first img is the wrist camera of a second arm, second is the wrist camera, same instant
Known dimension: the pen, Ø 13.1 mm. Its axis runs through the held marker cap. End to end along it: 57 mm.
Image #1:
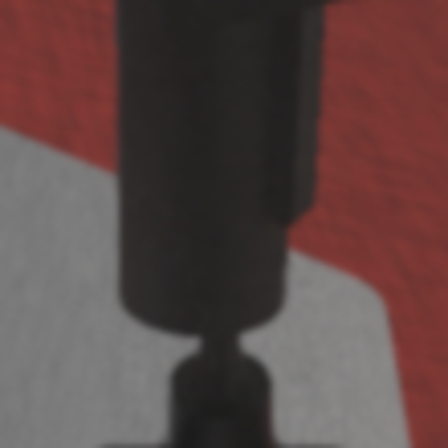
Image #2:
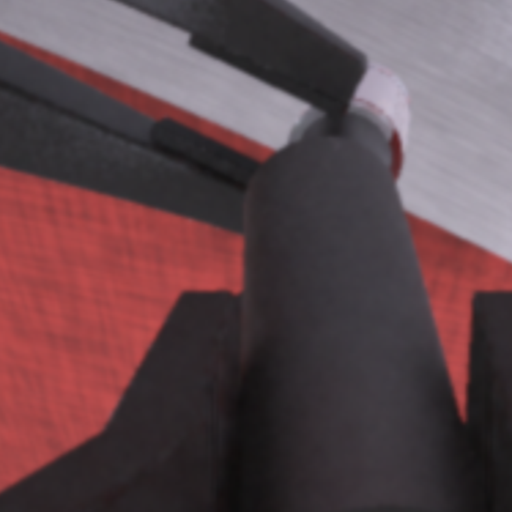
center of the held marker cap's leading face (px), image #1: [202, 297]
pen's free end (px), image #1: [219, 327]
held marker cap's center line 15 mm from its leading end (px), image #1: [205, 164]
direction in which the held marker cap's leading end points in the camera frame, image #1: [-0.01, 0.91, 0.41]
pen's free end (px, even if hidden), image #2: [327, 208]
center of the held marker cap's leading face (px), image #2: [322, 206]
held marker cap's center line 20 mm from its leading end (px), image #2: [334, 300]
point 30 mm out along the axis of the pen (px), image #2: [290, 320]
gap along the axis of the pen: 4.9 mm
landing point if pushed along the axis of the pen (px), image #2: [327, 193]
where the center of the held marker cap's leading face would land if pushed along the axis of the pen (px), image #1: [203, 332]

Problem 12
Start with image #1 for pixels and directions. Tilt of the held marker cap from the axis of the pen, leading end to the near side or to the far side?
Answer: near side

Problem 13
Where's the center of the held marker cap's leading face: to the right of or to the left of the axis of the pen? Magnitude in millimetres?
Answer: left, 1.7 mm

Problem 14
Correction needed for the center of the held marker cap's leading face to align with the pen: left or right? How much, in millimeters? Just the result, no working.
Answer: right, 1.7 mm

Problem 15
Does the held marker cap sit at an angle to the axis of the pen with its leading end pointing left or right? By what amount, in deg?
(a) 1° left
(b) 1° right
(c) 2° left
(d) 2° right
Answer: c

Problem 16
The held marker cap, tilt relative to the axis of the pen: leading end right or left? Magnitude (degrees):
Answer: left, 2°

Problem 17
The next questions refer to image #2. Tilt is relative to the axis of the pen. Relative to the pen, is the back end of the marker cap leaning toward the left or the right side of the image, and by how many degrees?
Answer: Toward the right side, 11 degrees

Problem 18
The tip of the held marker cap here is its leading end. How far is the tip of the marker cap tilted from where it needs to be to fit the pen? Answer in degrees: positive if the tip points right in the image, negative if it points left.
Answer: -11°
